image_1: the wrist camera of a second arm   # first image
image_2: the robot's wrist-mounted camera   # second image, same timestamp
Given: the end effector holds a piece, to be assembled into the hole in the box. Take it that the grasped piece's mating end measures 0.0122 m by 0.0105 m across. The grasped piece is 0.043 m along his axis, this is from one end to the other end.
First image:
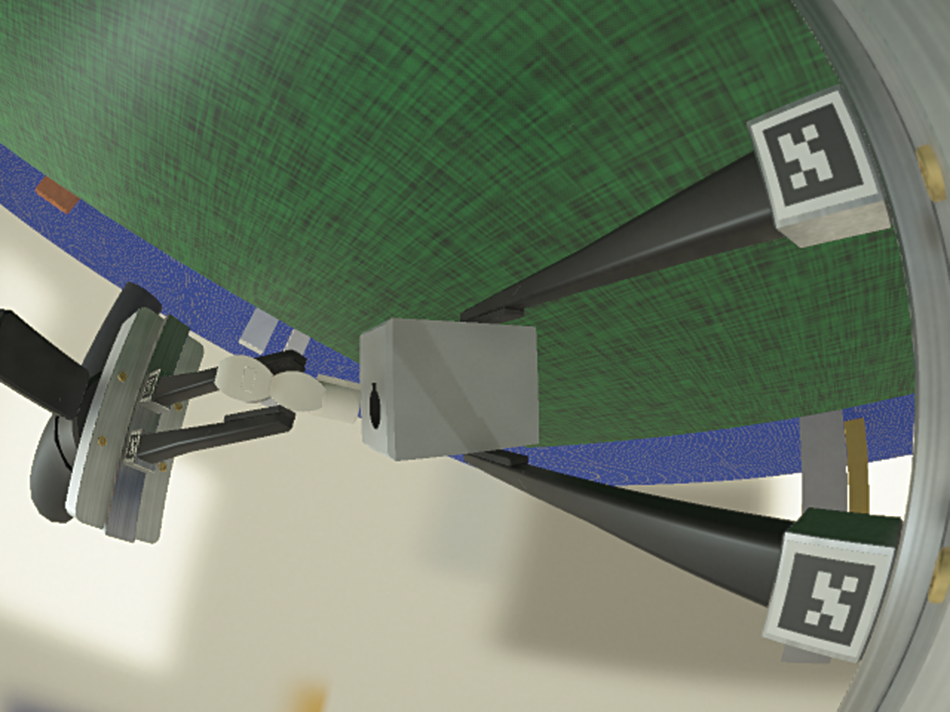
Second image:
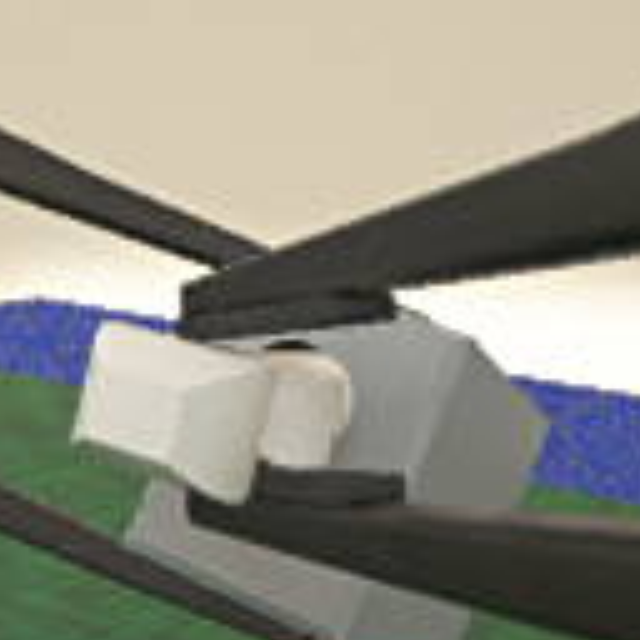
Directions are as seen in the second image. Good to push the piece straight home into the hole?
Not yet. Swing the piece's rear end 15° up in the image, pivoting on its tip. Turn it 5° clockwise, as seen from its rear end. Shift the piece 4 mm left and 3 mm up in the image. Then slide it straight in.
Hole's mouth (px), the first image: [374, 409]
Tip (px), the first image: [357, 407]
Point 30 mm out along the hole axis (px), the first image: [271, 411]
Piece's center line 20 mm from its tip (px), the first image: [292, 392]
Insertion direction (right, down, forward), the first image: [0.86, 0.01, 0.51]
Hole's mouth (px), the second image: [286, 388]
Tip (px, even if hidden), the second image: [309, 399]
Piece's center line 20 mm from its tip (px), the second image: [239, 404]
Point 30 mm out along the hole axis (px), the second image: [173, 316]
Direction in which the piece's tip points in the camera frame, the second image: [0.42, 0.04, 0.90]
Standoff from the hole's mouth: 4 mm
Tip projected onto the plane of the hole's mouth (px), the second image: [321, 406]
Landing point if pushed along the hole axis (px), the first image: [370, 406]
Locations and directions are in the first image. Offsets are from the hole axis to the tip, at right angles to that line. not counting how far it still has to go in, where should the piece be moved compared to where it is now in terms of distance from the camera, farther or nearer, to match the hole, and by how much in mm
nearer, 5 mm
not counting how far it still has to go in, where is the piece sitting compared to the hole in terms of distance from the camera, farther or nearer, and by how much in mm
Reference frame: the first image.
farther, 5 mm
